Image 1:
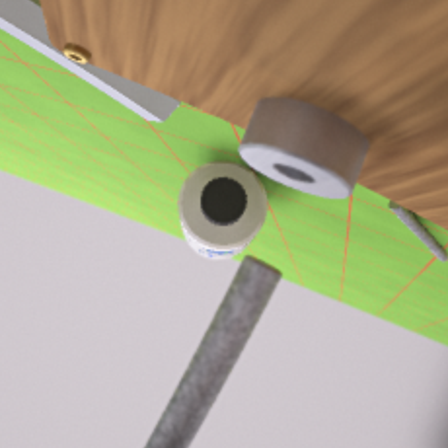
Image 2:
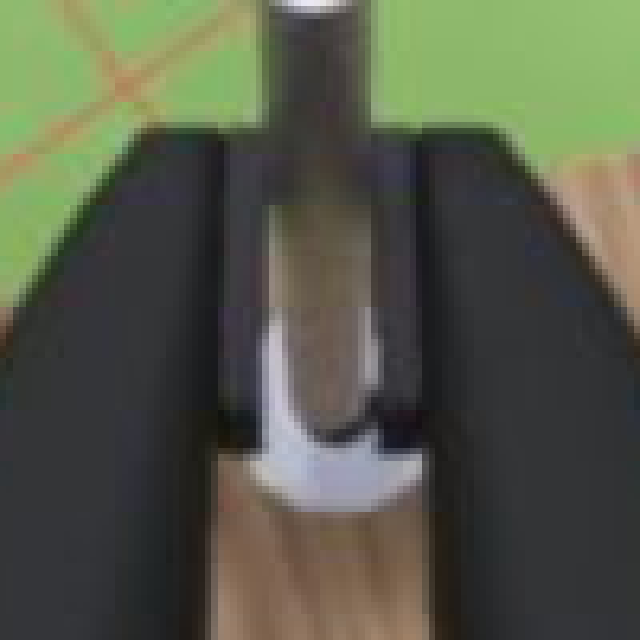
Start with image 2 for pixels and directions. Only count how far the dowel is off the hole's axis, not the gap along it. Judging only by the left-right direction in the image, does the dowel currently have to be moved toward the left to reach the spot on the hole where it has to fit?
No

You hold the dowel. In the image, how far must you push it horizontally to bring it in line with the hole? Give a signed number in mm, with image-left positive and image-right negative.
-0.8 mm

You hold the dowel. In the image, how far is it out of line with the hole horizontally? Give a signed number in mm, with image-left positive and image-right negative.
+0.8 mm

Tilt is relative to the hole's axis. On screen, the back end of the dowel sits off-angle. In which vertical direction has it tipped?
Up

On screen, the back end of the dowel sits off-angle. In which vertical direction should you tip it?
Down
